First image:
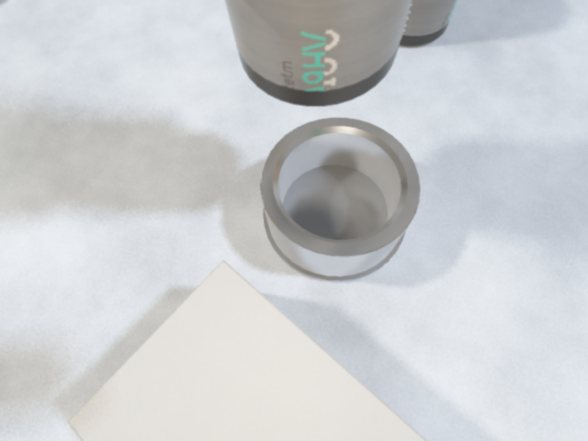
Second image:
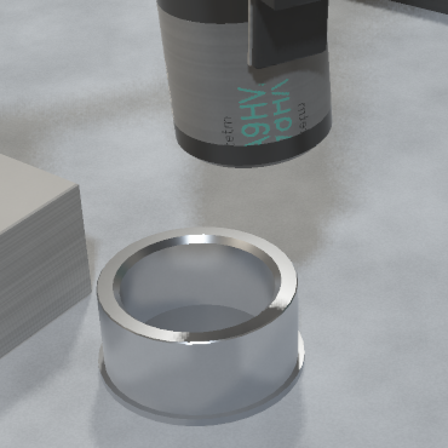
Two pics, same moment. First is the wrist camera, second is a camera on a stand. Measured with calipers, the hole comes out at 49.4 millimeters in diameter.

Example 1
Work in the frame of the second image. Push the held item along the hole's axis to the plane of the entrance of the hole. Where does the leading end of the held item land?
(257, 259)
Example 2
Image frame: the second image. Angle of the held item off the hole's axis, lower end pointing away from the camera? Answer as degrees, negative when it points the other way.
-1.0
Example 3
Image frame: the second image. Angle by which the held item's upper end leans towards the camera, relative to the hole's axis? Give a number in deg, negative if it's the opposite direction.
-1.0
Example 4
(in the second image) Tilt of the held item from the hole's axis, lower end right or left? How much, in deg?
Right, 3.8°
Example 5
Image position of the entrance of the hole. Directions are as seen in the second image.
(197, 281)
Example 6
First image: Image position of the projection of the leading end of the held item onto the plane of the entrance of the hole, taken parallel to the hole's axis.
(313, 139)
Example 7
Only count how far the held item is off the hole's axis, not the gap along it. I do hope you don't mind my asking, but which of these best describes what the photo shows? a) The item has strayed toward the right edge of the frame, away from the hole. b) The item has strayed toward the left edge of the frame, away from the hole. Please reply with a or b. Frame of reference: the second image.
a
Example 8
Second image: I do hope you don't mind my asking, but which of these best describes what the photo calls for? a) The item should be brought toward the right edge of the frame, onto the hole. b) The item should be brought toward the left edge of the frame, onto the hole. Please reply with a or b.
b
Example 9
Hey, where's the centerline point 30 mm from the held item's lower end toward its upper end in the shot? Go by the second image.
(244, 39)
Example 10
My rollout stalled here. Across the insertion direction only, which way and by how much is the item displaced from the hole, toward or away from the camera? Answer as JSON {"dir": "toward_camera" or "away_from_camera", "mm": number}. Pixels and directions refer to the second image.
{"dir": "away_from_camera", "mm": 10.5}
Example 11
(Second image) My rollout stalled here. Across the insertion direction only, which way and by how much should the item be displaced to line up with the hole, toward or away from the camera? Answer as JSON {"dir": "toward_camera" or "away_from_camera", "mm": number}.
{"dir": "toward_camera", "mm": 10.5}
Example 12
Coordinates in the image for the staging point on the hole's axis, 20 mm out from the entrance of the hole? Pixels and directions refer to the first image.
(344, 151)
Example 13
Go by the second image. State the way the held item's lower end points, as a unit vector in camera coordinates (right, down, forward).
[0.09, 0.80, 0.59]
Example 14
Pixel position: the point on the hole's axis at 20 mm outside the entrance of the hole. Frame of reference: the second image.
(193, 227)
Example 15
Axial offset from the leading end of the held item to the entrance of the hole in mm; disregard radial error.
46.4 mm
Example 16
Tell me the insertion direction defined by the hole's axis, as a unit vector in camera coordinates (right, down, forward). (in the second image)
[0.02, 0.79, 0.61]
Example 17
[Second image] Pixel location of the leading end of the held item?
(254, 132)
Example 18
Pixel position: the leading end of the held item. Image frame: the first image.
(316, 46)
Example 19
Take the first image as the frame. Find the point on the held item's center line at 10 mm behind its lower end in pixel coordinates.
(317, 17)
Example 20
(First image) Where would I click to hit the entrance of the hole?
(339, 180)
